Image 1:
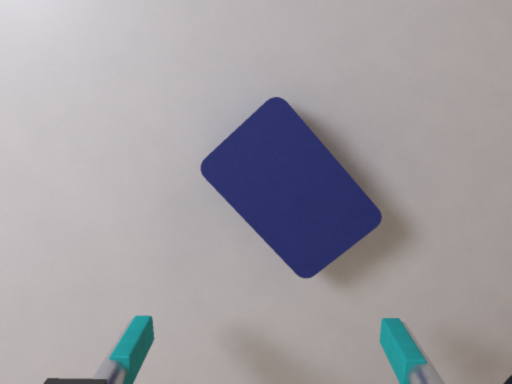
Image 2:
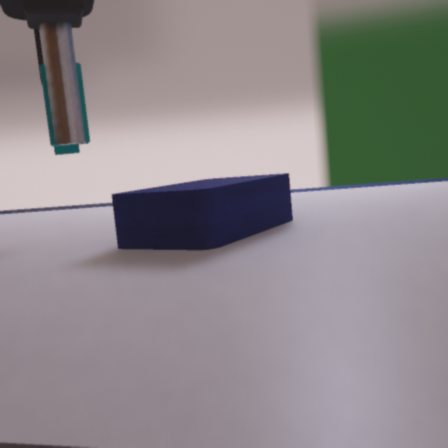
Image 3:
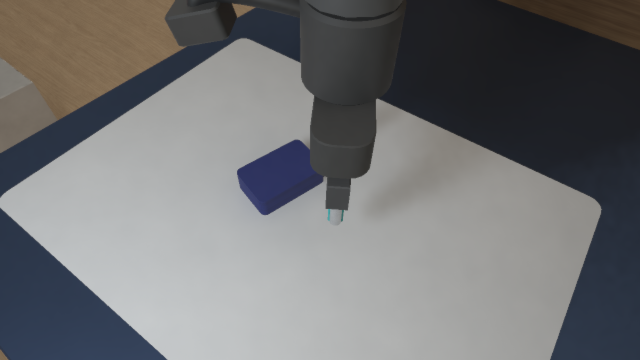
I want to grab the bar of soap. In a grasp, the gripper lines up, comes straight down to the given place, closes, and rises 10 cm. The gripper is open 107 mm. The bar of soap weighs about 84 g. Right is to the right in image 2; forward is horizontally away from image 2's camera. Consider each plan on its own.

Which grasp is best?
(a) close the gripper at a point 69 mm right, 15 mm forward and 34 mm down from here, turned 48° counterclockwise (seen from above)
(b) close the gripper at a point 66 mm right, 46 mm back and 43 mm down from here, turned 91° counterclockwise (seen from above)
(a)

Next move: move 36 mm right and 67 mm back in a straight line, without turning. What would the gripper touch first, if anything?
Nothing

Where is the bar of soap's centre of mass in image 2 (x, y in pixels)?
(209, 208)

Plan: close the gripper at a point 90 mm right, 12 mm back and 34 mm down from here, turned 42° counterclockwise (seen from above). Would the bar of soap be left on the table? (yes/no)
yes

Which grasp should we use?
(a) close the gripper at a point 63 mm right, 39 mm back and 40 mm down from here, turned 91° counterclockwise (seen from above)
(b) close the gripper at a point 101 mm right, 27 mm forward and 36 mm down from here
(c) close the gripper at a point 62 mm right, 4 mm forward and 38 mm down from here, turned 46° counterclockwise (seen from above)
(c)

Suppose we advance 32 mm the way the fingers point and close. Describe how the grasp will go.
The fingers miss it, and close on air.

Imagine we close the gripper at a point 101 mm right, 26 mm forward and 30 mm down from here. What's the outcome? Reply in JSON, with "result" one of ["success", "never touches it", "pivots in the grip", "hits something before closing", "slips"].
{"result": "slips"}

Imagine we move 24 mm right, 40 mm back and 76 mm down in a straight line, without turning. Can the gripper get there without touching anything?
No.

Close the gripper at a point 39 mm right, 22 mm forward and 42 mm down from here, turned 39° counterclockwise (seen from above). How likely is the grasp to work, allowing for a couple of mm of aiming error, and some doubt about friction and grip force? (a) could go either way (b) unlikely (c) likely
a

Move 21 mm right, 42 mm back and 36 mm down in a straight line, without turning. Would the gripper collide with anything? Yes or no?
No
